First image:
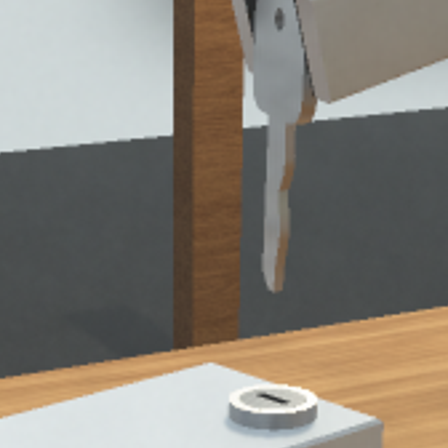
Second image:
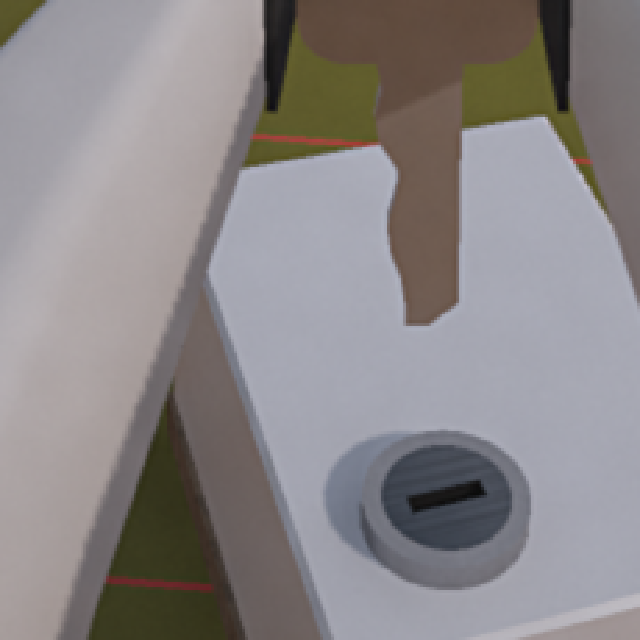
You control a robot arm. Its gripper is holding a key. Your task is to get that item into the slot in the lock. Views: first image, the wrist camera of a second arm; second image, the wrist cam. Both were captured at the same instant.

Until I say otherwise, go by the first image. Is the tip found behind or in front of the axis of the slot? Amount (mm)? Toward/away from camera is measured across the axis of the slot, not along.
5.1 mm in front
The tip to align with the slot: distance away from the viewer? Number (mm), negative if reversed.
5.1
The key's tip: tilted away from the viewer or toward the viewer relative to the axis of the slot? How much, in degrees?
3° away
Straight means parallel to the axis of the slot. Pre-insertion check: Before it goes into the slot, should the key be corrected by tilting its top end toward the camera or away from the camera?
Its top end should be tilted 3° away from the camera.
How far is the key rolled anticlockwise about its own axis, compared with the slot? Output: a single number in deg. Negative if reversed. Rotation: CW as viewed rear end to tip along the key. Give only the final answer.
-19
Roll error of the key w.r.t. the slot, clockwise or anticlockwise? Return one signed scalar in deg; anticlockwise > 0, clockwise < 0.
-19
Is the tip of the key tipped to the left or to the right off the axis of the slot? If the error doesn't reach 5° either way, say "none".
none
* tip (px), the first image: [275, 289]
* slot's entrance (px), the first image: [272, 398]
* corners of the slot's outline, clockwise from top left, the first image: [254, 395], [262, 392], [291, 402], [283, 404]
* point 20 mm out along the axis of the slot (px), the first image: [275, 306]
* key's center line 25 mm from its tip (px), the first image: [280, 164]
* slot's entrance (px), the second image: [446, 496]
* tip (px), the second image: [417, 317]
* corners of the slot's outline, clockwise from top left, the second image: [405, 497], [480, 479], [487, 495], [412, 513]
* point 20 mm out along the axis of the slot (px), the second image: [458, 368]
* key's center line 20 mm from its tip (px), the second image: [417, 168]
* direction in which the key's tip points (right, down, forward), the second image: [0.00, 0.84, 0.55]
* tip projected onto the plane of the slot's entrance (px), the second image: [405, 478]
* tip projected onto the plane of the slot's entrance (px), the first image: [272, 406]
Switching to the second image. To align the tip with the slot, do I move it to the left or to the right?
right
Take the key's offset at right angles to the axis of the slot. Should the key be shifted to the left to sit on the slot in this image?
No
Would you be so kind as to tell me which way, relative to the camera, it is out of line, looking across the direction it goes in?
Away from the camera
